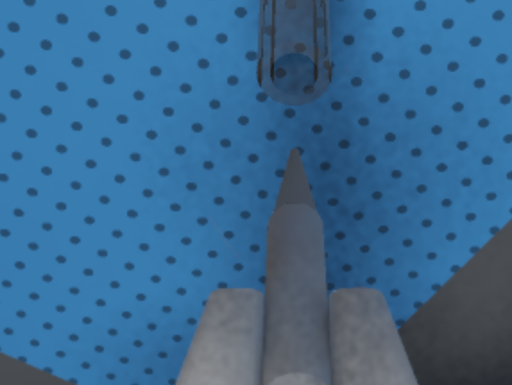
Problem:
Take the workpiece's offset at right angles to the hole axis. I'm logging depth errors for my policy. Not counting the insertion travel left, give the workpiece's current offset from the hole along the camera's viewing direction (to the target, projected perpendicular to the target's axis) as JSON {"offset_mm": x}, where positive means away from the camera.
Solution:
{"offset_mm": 9.1}

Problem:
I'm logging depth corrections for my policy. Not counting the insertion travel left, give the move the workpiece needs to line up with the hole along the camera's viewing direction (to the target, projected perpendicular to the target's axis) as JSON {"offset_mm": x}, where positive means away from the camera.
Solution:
{"offset_mm": -9.1}

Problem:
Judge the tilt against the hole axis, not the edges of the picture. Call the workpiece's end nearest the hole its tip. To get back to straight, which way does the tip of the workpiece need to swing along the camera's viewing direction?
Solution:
Toward the camera

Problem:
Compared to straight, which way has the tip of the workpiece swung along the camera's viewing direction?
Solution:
Away from the camera

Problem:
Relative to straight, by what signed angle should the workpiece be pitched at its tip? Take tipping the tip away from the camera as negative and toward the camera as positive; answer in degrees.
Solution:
+13°
